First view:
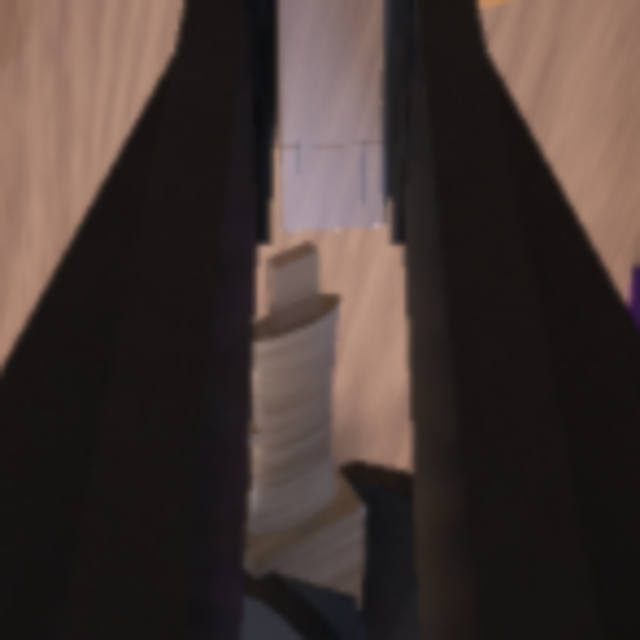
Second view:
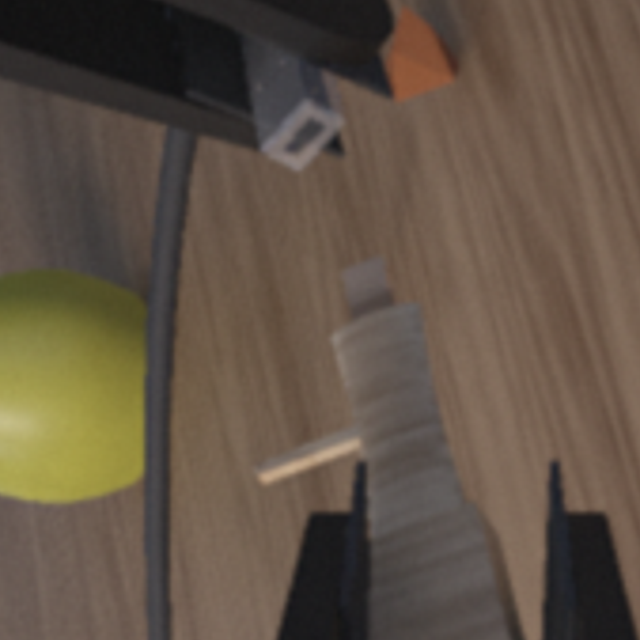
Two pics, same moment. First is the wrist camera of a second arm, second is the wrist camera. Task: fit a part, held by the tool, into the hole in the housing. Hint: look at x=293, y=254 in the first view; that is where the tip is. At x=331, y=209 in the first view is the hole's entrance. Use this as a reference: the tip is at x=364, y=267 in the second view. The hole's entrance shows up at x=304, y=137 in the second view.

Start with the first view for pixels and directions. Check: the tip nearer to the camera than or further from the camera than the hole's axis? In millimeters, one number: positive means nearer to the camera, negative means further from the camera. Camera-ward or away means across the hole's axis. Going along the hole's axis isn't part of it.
-7

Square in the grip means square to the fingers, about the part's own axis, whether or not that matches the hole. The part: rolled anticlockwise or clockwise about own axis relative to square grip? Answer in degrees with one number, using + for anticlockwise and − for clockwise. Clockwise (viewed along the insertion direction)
20

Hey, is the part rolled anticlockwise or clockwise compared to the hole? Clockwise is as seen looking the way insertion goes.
Clockwise

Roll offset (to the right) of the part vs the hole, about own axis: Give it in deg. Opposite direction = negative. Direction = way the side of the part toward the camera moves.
27

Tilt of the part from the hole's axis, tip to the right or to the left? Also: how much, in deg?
Right, 1°
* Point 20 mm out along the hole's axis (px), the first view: x=333, y=399
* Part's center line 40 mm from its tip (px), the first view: x=293, y=568
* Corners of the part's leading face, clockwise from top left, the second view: x=341, y=270, x=381, y=254, x=386, y=264, x=347, y=279
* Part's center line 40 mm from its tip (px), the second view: x=443, y=629
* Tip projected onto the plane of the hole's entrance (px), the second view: x=345, y=186
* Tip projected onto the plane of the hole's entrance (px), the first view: x=290, y=145
